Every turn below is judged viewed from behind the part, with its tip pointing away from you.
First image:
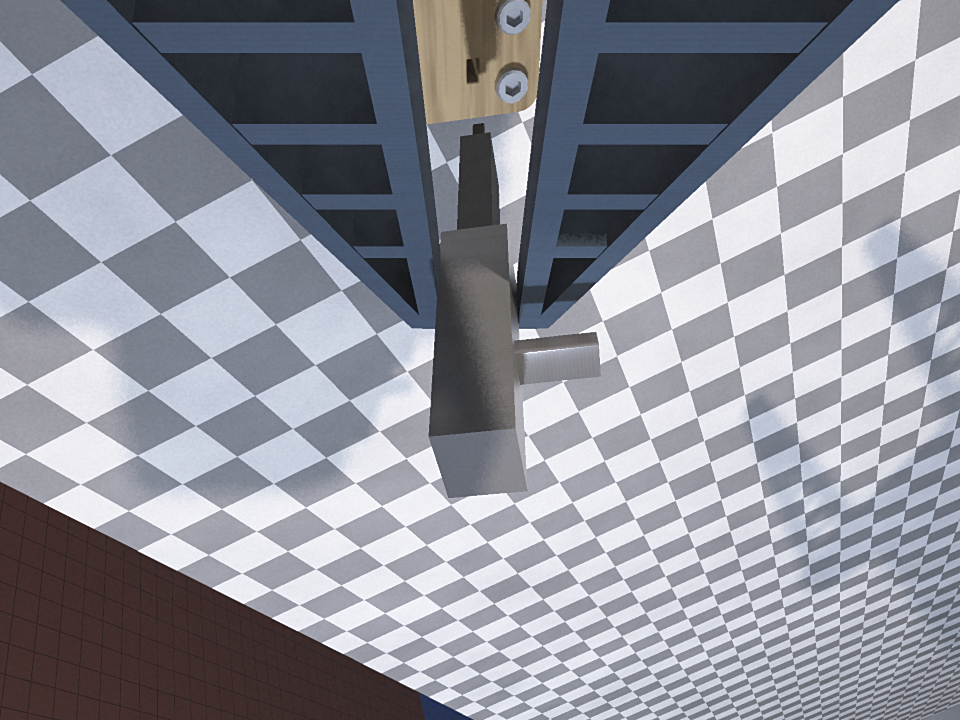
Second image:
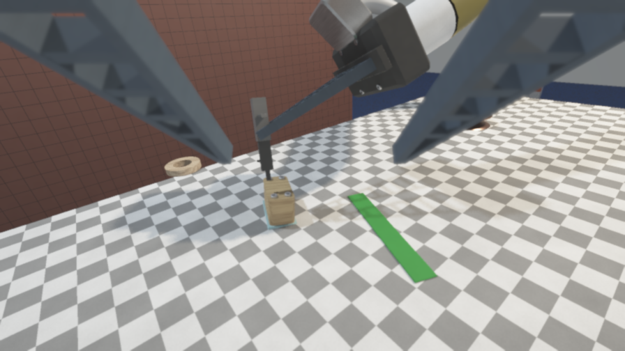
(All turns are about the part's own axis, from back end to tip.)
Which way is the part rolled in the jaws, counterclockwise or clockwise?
counterclockwise
